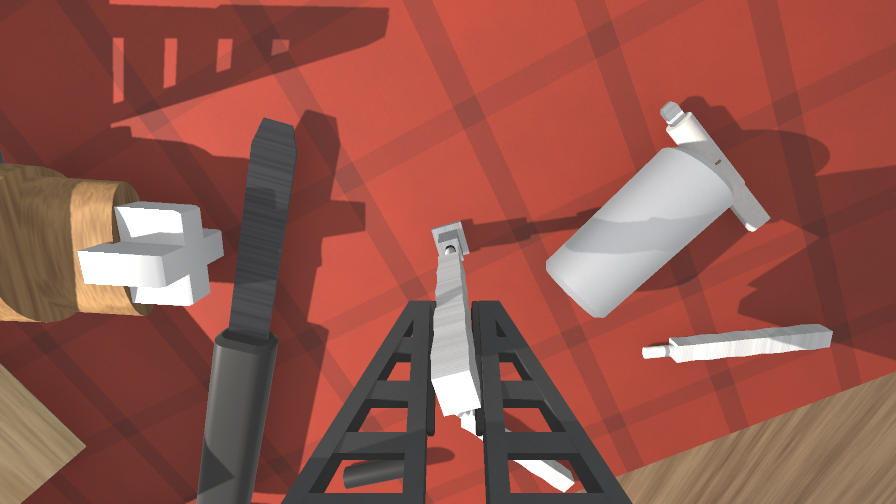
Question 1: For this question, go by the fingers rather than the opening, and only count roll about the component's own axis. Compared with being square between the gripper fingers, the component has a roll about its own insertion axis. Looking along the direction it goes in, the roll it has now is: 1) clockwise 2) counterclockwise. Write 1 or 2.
2

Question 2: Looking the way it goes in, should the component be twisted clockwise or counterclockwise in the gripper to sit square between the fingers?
It should be twisted clockwise in the gripper.
